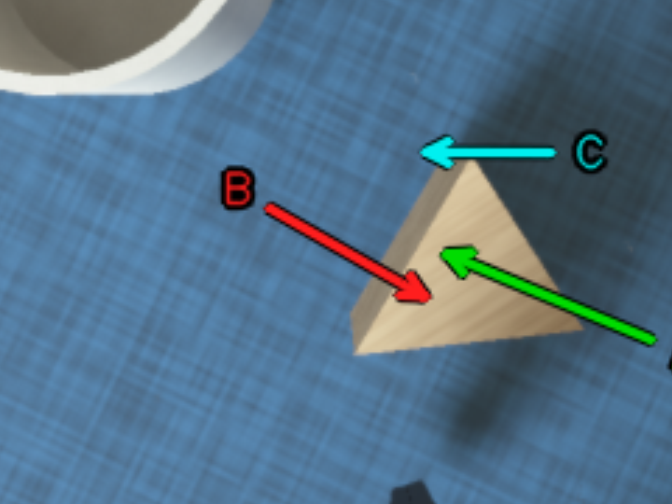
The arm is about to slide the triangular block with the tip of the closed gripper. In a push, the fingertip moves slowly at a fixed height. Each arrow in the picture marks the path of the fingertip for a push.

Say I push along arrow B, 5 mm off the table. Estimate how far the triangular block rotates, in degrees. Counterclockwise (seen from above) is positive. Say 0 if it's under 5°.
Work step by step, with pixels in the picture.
The push goes from (269, 208) to (424, 296).
In the picture, it goes mostly right.
The center of mass is at (457, 264). Projected to the push's height, it's at (449, 253).
The push's line passes below the center of mass.
Pushing right, below the center of mass, turns it counterclockwise.
Answer: 46
